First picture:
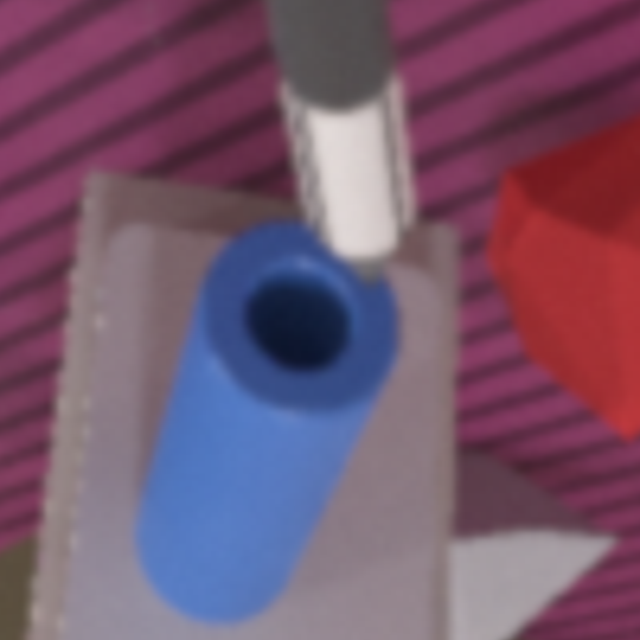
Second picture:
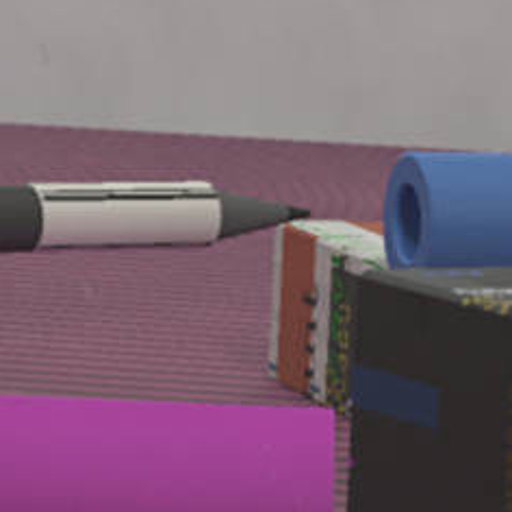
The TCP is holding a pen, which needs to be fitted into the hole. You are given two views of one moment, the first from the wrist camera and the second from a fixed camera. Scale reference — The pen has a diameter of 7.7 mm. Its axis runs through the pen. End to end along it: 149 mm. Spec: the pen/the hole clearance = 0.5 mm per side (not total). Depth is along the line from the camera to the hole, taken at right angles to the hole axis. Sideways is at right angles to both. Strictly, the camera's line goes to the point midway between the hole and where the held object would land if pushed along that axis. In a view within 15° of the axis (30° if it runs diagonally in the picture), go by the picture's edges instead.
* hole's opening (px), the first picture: (300, 315)
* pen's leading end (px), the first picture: (371, 283)
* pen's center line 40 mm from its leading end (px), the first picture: (334, 45)
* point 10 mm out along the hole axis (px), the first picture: (317, 271)
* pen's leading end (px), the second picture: (309, 213)
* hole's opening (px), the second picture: (406, 223)
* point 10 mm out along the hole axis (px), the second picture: (326, 222)
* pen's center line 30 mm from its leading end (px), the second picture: (87, 217)
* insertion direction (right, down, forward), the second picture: [0.93, 0.04, 0.36]
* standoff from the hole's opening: 0.0107 m
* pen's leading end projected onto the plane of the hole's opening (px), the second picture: (394, 214)
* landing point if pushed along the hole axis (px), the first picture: (351, 330)
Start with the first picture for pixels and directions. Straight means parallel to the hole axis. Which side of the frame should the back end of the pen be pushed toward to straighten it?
Right
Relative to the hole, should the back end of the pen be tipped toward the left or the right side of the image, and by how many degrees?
Toward the right side, 12 degrees
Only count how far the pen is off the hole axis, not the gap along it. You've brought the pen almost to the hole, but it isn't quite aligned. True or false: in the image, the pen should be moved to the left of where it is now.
True
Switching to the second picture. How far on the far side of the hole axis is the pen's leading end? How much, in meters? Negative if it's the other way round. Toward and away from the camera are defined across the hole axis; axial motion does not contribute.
0.0041
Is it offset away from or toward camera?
Away
